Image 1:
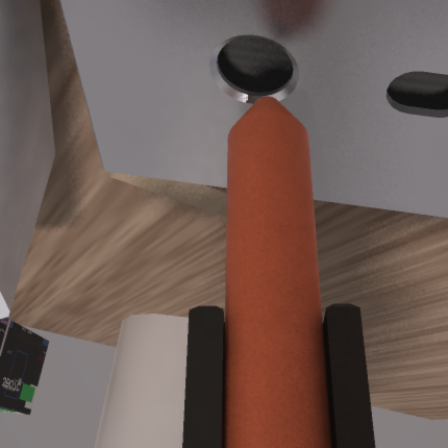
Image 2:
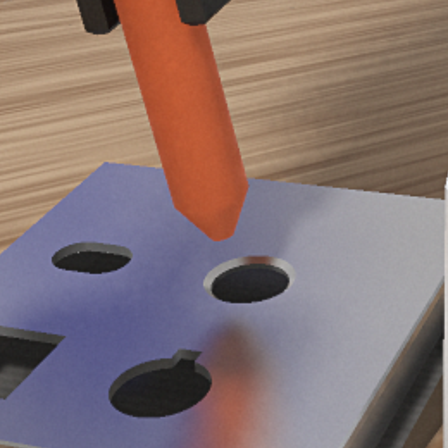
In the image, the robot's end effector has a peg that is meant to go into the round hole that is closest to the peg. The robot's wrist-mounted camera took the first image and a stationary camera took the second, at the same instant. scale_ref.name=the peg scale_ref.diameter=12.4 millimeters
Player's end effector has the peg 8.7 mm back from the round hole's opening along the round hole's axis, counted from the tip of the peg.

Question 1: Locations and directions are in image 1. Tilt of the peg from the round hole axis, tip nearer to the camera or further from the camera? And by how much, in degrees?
Further, 1.4 degrees
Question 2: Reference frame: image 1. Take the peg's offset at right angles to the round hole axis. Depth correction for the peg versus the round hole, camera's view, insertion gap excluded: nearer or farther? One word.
farther
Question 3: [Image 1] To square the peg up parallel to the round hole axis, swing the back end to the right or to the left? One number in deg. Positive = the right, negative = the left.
-8.2
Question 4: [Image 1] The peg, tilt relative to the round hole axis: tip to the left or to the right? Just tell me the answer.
Left
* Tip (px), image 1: (267, 105)
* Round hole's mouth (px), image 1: (254, 71)
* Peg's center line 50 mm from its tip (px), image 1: (276, 415)
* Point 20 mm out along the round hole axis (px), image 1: (236, 163)
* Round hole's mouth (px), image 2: (249, 278)
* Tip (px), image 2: (222, 235)
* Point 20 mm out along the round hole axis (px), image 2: (236, 170)
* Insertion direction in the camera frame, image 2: [0.06, 0.91, 0.42]
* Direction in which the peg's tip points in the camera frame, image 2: [0.20, 0.90, 0.38]
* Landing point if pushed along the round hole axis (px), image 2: (228, 281)
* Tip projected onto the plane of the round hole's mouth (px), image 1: (273, 67)
